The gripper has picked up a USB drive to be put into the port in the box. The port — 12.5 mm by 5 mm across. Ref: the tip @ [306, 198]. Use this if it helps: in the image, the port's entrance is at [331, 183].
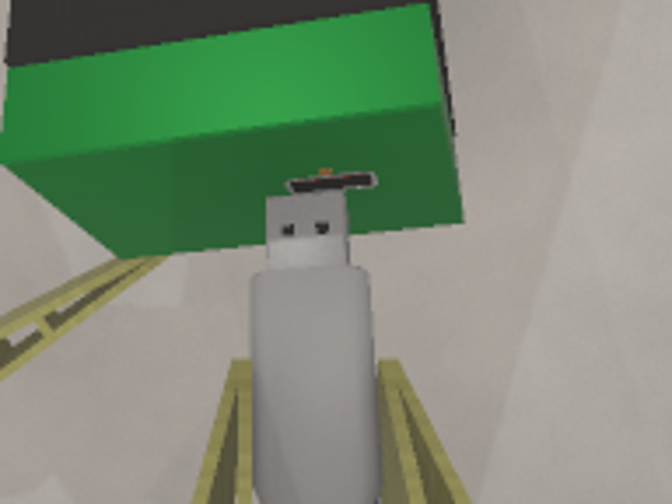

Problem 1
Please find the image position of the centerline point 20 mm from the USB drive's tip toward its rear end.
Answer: [311, 328]
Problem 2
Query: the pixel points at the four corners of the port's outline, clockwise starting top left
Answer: [288, 182], [369, 172], [373, 184], [295, 193]
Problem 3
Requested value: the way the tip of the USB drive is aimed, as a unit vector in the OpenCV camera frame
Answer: [-0.01, -0.90, 0.43]
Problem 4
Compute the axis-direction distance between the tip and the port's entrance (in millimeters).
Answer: 2.1
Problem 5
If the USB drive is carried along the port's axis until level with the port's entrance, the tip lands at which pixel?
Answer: [305, 185]
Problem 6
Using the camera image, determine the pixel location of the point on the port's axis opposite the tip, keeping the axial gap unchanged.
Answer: [332, 196]
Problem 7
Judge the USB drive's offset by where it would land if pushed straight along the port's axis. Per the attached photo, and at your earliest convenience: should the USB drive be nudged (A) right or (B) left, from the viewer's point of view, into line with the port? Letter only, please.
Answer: A
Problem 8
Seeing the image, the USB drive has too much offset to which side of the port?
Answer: The left
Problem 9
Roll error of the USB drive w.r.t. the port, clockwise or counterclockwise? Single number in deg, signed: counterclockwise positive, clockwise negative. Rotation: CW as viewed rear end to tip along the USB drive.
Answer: -1
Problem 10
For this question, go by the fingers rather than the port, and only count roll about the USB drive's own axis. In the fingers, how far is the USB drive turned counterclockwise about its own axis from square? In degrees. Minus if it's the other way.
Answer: 14
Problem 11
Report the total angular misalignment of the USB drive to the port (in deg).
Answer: 2
